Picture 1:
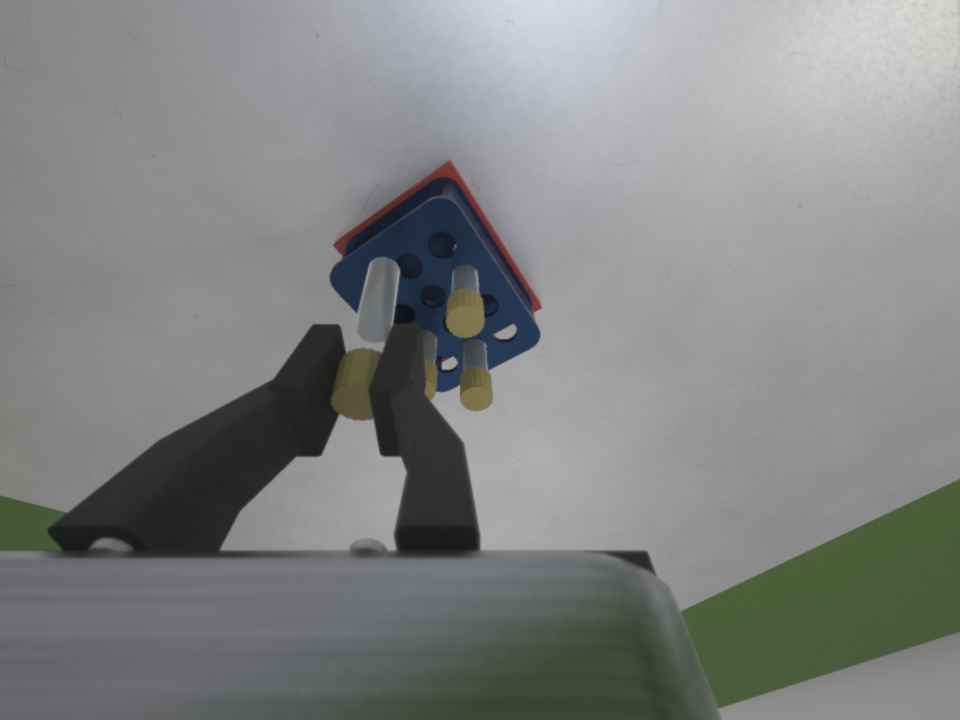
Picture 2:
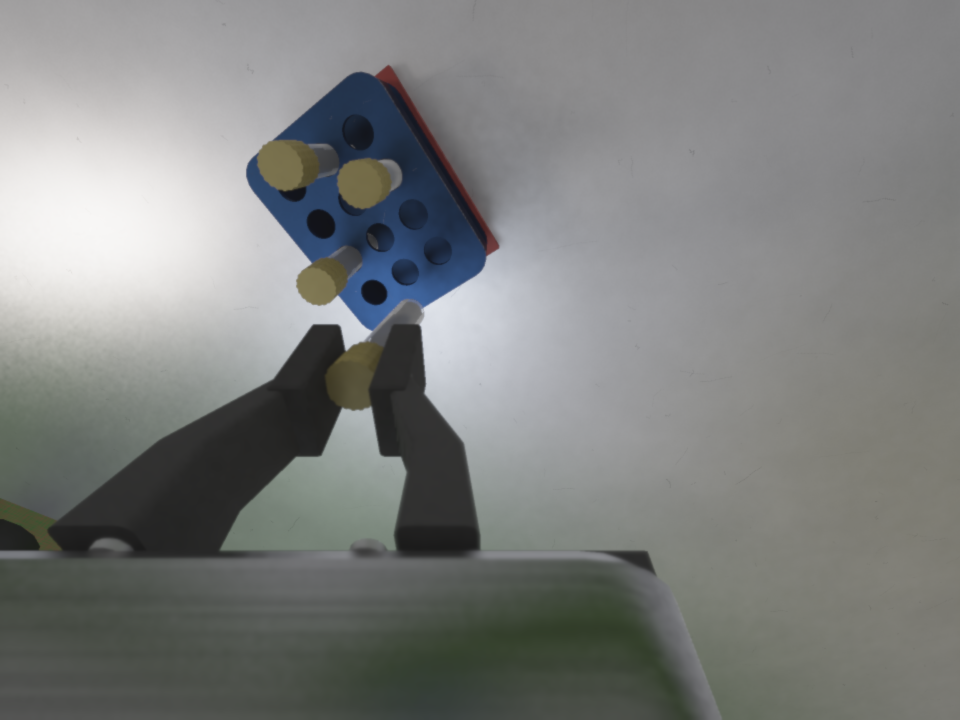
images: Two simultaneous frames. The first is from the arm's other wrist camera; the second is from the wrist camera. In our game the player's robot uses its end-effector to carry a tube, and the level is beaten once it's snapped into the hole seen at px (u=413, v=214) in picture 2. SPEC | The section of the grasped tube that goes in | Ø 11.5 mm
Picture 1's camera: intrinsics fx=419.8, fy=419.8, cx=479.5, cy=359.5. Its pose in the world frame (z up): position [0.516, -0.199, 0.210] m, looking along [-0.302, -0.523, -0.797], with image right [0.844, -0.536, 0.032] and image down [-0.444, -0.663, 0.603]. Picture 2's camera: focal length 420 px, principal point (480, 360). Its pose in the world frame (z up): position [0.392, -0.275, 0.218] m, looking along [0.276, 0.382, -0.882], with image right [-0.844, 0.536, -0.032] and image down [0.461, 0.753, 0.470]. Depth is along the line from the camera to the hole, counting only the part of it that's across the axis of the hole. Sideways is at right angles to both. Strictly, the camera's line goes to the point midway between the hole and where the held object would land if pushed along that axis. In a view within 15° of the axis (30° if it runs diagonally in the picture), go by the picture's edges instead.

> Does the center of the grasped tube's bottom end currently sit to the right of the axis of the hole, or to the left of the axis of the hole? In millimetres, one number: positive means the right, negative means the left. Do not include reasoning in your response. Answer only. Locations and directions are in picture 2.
0.5
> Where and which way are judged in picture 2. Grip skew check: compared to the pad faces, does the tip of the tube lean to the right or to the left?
right
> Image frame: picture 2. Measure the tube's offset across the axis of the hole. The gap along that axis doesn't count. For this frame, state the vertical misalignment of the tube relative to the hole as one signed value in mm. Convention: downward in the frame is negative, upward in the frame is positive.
-33.7 mm
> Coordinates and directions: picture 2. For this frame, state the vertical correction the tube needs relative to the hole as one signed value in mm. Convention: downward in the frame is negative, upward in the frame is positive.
+33.7 mm
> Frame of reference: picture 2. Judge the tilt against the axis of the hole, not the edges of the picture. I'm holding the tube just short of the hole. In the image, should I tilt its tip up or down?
Up
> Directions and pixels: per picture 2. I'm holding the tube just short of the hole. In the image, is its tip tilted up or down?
Down
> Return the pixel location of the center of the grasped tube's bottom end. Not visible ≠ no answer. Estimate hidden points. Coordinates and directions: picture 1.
(384, 269)
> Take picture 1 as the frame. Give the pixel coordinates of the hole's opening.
(402, 314)
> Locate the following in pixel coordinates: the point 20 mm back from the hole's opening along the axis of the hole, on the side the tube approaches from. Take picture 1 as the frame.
(397, 338)
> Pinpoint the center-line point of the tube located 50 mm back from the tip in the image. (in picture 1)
(367, 358)
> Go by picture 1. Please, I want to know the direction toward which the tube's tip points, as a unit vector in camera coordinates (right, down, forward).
[-0.07, -0.67, 0.73]
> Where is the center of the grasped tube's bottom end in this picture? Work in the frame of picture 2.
(411, 312)
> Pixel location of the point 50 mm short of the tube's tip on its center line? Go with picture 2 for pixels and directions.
(372, 359)
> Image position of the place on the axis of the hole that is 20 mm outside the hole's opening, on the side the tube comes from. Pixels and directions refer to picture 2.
(404, 223)
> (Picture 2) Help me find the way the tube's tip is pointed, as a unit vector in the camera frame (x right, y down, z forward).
[0.07, -0.38, 0.92]
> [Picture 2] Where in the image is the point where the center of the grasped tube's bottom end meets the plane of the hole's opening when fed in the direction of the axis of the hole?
(420, 293)
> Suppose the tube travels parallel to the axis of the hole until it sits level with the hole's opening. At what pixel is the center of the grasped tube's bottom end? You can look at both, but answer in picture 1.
(392, 245)
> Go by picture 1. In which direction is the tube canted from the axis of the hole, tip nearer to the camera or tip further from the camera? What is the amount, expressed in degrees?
nearer, 4 deg
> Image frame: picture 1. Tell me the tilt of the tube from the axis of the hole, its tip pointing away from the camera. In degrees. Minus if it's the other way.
-4
